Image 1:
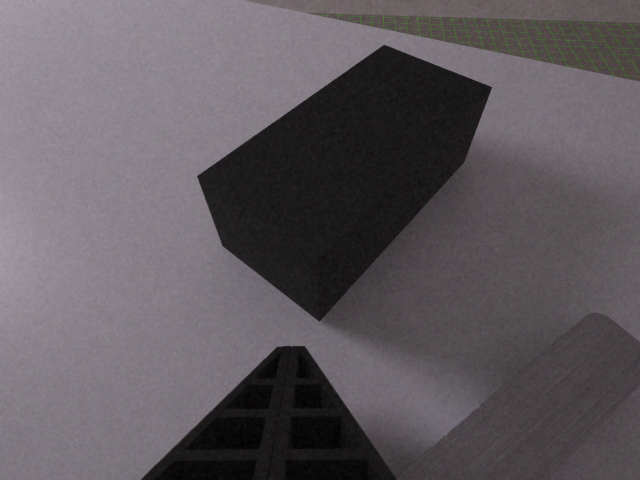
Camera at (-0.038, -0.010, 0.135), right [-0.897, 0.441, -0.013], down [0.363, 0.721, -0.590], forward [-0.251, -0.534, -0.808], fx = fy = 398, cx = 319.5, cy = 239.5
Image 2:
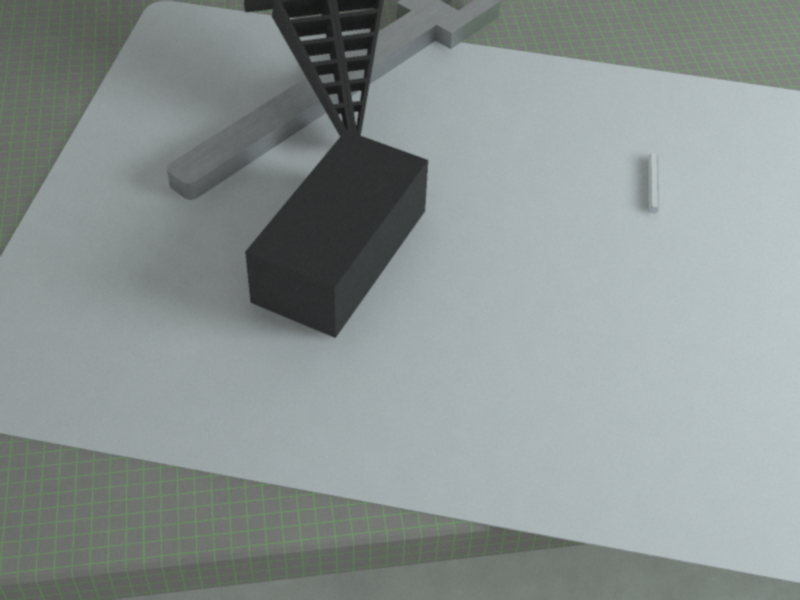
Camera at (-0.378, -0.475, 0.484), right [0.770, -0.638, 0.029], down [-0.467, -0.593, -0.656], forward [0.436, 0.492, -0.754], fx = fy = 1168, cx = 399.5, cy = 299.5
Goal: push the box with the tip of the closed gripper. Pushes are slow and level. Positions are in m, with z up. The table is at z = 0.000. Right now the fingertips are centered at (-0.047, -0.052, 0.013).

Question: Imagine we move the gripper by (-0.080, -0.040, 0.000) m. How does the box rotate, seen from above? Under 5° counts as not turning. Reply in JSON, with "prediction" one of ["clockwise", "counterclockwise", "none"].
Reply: {"prediction": "none"}
